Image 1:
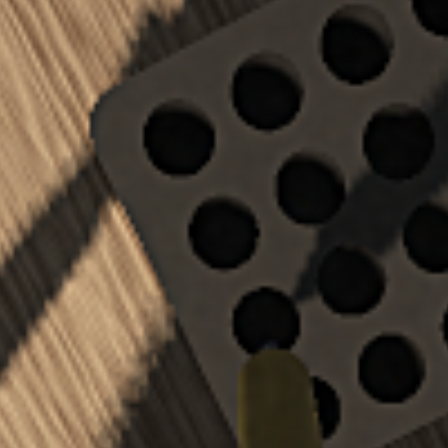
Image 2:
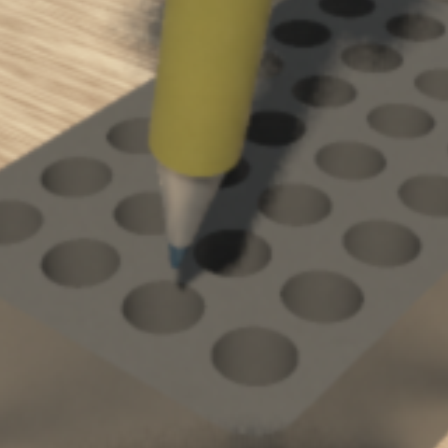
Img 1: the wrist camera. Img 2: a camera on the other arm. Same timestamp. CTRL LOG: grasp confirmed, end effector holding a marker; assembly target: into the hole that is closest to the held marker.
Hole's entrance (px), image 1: [266, 323]
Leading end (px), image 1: [269, 344]
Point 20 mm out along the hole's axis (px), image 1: [266, 326]
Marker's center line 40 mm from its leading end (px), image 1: [277, 420]
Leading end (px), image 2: [174, 265]
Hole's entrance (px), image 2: [163, 306]
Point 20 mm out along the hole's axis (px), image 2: [161, 192]
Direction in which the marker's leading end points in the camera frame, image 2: [-0.11, 0.65, 0.76]
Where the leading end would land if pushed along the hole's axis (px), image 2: [175, 318]
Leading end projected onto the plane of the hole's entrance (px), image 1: [269, 342]
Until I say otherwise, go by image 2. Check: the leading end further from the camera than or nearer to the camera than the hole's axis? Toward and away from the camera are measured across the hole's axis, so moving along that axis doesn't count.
Nearer
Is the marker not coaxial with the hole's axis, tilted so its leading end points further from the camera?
Yes
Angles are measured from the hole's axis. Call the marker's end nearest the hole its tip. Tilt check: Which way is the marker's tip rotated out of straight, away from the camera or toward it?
The tip is rotated 12° away from the camera.
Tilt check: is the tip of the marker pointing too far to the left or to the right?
left
